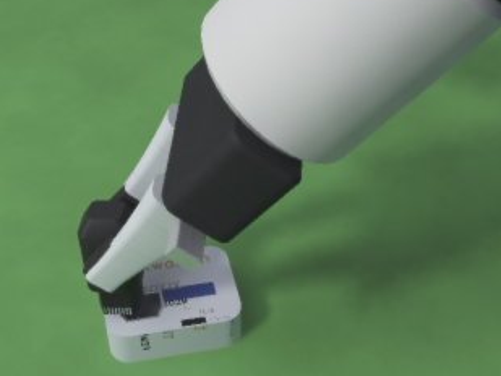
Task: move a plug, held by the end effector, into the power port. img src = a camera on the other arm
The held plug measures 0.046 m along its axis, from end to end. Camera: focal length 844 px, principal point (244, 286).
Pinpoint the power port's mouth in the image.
(140, 306)
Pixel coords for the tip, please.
(121, 304)
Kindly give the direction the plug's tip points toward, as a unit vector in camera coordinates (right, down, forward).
[0.02, 0.74, 0.68]
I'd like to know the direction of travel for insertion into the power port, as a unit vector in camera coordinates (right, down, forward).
[-0.01, 0.69, 0.73]
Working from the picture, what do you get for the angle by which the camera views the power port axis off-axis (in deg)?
42
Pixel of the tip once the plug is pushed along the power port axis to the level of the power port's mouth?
(121, 308)
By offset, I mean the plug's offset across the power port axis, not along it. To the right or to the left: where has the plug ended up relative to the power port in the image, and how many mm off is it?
To the left, 7.3 mm
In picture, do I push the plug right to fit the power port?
Yes
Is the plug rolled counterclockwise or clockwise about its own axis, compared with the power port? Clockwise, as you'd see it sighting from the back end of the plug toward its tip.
clockwise
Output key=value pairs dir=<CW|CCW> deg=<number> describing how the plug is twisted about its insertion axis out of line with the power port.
dir=CW deg=16
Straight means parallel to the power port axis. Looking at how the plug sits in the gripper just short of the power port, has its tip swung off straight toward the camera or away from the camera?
Its tip has swung 4° toward the camera.
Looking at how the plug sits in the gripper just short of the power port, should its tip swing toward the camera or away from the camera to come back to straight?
Its tip should swing 4° away from the camera.
